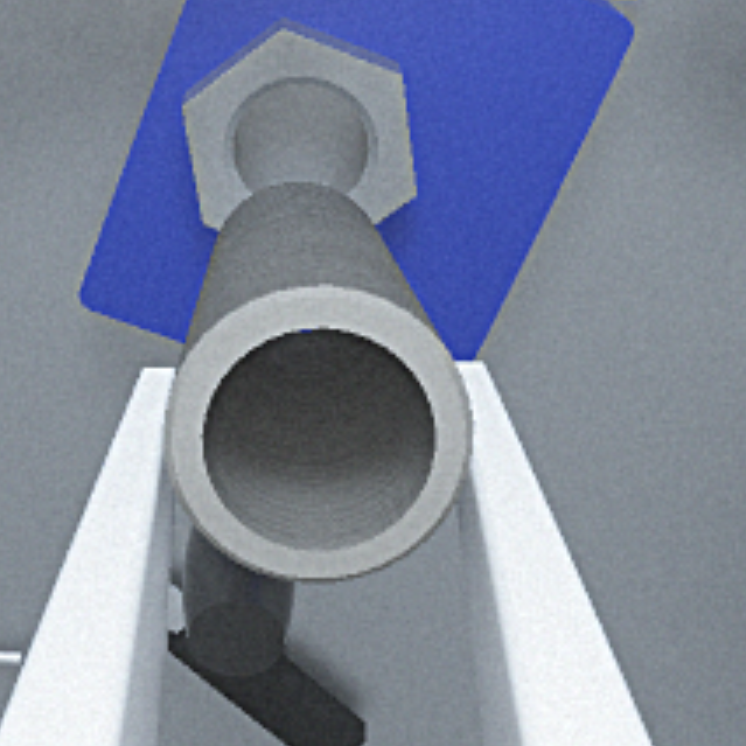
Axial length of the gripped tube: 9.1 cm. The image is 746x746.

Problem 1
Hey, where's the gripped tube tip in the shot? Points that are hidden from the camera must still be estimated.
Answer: (298, 268)
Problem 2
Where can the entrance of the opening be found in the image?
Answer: (300, 152)
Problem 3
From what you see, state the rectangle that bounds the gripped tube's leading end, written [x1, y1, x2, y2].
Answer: [211, 181, 385, 353]
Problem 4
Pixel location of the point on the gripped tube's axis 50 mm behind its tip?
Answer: (306, 338)
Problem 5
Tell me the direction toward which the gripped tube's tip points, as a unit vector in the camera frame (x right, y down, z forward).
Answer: [-0.03, -0.19, 0.98]
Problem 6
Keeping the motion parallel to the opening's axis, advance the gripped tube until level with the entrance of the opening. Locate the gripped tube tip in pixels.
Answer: (295, 138)
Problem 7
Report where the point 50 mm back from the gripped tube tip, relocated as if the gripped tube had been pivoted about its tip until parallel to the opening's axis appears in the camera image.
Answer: (301, 431)
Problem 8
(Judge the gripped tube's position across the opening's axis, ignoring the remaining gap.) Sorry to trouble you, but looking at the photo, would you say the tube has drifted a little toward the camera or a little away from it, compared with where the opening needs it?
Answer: toward
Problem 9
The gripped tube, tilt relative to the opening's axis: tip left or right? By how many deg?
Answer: left, 1°
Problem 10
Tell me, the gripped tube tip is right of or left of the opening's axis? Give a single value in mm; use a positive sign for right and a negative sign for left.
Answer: -0.9
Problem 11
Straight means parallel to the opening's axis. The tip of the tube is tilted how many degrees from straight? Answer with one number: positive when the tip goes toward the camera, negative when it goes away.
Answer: -14°
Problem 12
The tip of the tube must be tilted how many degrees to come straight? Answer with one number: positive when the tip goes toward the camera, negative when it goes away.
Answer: +14°
